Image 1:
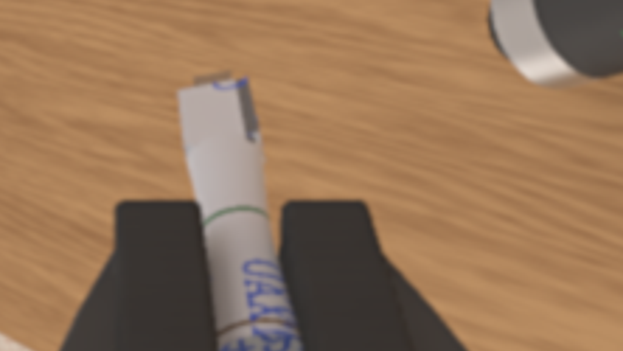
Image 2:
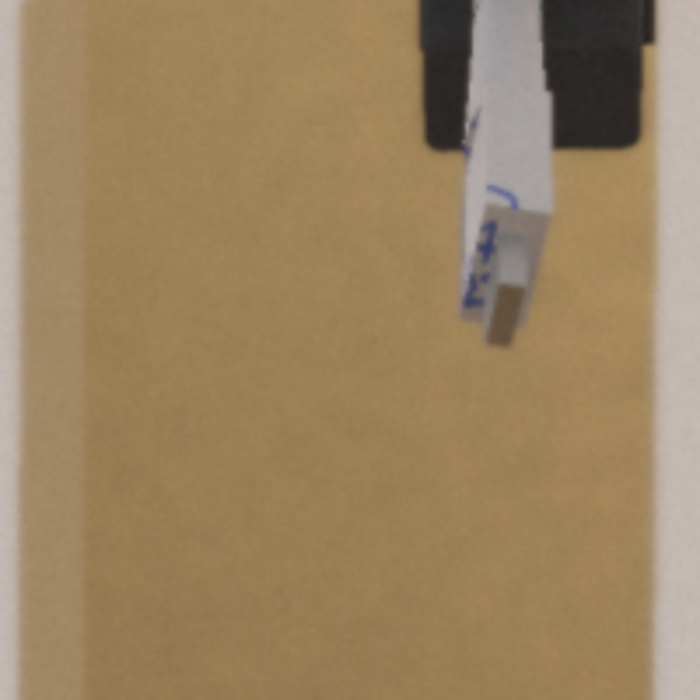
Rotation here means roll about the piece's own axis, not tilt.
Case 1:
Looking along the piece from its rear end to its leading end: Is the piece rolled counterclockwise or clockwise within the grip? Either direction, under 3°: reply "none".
counterclockwise

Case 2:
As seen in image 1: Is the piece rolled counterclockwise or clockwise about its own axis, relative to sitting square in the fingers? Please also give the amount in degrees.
12° counterclockwise

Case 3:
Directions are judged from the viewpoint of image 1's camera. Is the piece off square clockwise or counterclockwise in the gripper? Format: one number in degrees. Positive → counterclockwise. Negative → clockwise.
12

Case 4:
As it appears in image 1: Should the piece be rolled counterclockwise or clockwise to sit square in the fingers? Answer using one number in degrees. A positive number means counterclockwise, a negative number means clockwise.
-12
